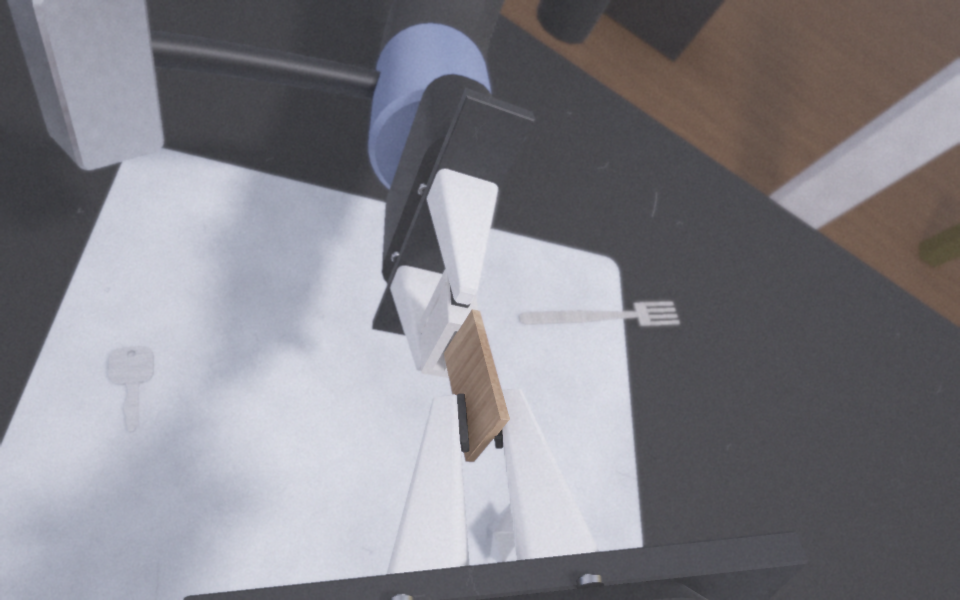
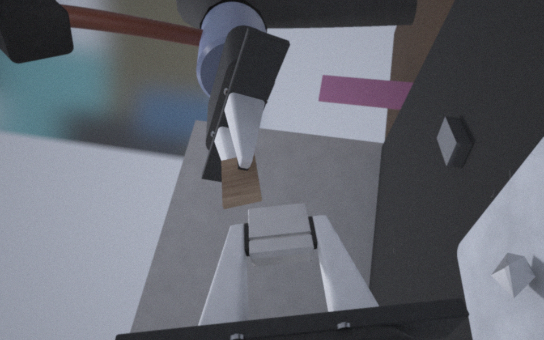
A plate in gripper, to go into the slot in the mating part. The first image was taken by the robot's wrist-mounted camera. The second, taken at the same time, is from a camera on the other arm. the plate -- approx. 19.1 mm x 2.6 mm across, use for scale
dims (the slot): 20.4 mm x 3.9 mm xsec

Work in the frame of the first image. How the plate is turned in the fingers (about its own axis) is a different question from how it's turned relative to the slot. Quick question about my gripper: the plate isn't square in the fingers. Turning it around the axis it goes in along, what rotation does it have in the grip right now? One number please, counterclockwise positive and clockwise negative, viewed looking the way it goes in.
-30°
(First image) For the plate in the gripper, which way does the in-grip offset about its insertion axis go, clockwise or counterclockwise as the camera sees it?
clockwise
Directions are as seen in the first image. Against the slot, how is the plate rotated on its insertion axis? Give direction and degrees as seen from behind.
Clockwise 4°
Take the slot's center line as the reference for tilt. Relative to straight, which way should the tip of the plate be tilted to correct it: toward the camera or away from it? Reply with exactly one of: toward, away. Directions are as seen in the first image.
toward
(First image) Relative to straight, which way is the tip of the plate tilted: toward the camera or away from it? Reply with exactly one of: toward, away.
away
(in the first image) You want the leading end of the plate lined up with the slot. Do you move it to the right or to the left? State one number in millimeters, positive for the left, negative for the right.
4.0
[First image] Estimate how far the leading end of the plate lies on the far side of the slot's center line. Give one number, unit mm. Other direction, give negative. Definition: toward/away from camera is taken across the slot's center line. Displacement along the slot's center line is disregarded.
-16.0
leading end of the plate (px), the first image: [461, 332]
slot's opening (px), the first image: [449, 351]
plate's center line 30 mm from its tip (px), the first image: [482, 421]
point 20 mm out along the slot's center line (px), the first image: [452, 406]
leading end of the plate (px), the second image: [242, 203]
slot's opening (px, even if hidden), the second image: [277, 212]
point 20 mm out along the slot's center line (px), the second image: [274, 181]
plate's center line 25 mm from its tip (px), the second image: [239, 170]
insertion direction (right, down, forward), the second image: [0.08, 0.71, -0.70]
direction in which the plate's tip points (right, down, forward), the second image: [0.14, 0.64, -0.76]
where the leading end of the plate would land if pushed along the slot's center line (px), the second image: [242, 213]
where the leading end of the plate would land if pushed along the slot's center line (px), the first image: [460, 317]
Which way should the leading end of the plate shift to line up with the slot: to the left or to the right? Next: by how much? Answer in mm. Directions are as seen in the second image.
right, 16.4 mm
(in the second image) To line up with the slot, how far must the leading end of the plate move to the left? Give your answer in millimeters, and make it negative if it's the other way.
-16.4
